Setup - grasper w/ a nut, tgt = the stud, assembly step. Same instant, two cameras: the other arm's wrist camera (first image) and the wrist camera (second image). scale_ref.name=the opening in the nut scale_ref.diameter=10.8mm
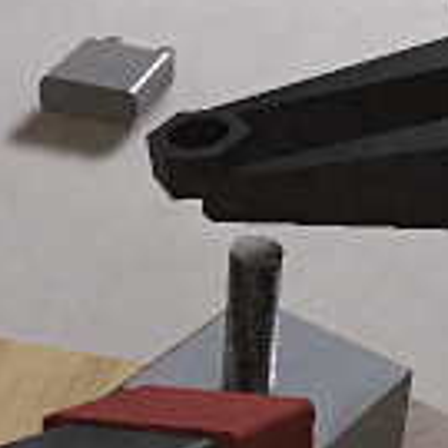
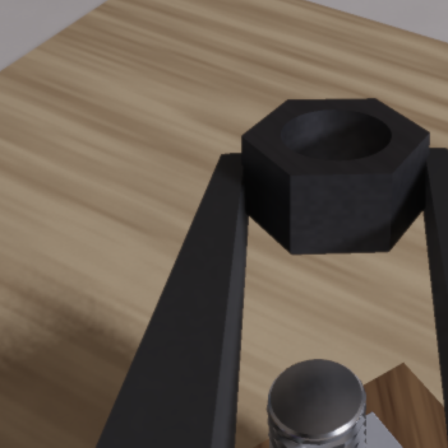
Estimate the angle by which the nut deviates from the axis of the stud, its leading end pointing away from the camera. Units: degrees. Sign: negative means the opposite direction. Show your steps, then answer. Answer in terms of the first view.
If it were straight, the nut would be seen about 61° from end-on
It's seen about 59° from end-on
Its rear end leans 61 - 59 = 2° closer to the camera, so its leading end points farther from the camera
Final answer: +2

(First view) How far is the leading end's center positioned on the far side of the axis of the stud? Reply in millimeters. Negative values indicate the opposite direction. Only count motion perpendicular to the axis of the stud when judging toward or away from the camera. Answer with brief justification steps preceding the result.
The first view: leading end at [205, 175], stud at [256, 248]
The second view: leading end at [335, 210], stud at [316, 395]
Let g be the gap along the axis, d the offset away from the first view's camera, and s the offset to the right in the first view
s ≈ -9.8 mm
In the first view it looks 12.0 mm out along the axis: 0.85 g + 0.53 d + 0.01 s = 12.0
In the second view it looks 2.6 mm across the axis (right is positive): 0.92 d - 0.4 s = 2.6
Solving: g = 15.1 mm, d = -1.4 mm
Final answer: -1.4

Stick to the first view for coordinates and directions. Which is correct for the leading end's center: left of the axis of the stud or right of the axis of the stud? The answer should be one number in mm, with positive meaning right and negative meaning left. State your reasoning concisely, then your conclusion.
Leading end at [205, 175], stud at [256, 248]
Gap along the axis ≈ 15.3 mm
Pushed straight on, it lands at [201, 249]
Its miss has a component of 54.7 px left
Scale that way ≈ 5.58 px/mm
Offset = 54.7 / 5.58 = 9.8 mm
Final answer: -9.8

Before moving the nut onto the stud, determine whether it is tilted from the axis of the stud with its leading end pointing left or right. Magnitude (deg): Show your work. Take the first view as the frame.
Leading end at [205, 175]
10 mm back along its center line: [197, 125]
If it were straight, that would be at [208, 123]
The difference has a component of 10.9 px left
At about 5.88 px/mm, that's 10.9 / 5.88 = 1.9 mm
Its rear end leans asin(1.9 / 10) = 11° that way, so its leading end points right
Final answer: right, 11 degrees
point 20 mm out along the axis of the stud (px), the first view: [263, 150]
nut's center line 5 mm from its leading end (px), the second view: [335, 166]
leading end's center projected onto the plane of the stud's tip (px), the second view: [337, 320]

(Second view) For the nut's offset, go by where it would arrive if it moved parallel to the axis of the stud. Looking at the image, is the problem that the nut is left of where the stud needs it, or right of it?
It's right of it.

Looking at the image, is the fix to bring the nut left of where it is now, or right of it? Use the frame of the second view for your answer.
The fix is to bring it left.
